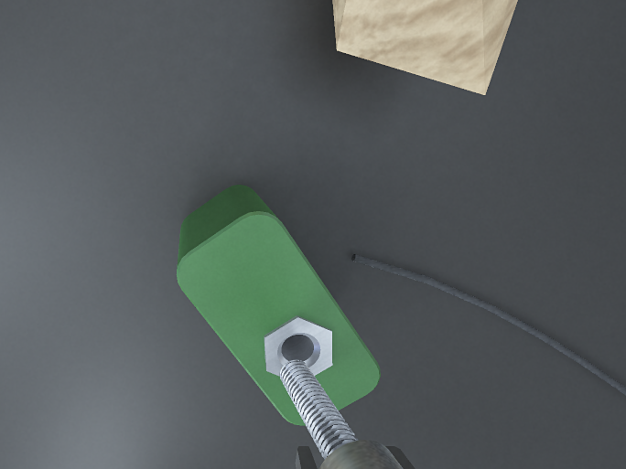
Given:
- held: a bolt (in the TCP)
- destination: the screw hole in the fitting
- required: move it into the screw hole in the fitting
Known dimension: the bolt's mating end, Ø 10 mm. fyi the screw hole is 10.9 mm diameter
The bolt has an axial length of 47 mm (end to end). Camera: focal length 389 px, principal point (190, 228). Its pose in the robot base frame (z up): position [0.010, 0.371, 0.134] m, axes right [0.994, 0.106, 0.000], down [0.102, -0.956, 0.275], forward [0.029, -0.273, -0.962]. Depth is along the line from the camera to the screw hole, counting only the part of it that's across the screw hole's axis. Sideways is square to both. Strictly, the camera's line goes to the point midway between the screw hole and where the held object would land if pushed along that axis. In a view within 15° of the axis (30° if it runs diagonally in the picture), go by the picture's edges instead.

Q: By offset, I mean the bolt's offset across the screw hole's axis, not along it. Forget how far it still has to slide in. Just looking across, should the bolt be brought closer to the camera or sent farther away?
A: closer

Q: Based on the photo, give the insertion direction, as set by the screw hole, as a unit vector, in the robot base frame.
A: [0.00, 0.00, -1.00]

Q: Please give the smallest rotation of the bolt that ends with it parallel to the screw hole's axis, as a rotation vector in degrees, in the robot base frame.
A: [1, -7, 0]

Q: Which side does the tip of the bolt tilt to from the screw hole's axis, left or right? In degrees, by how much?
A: left, 7 degrees

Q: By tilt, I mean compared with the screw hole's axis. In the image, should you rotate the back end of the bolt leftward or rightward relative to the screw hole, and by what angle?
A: Leftward, 7°

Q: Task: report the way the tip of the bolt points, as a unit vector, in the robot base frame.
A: [-0.13, -0.01, -0.99]

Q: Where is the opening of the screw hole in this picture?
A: (298, 351)

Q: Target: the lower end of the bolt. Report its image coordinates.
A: (293, 371)

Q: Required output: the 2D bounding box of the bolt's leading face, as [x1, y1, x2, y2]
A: [279, 359, 307, 384]

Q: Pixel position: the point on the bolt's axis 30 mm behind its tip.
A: (338, 445)

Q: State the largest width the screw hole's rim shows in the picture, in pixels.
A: 33 px

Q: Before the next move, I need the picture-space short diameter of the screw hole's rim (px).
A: 28 px

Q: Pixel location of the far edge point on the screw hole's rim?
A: (304, 364)

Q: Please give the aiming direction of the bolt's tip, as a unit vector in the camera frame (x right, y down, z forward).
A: [-0.13, -0.27, 0.95]

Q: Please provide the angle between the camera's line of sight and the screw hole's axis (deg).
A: 36 degrees

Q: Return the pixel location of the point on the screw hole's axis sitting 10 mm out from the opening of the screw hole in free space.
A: (307, 370)

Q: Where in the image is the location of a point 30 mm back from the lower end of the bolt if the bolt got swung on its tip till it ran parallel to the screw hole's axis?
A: (323, 446)

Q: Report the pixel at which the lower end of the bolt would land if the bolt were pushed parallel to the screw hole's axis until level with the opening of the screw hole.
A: (291, 366)
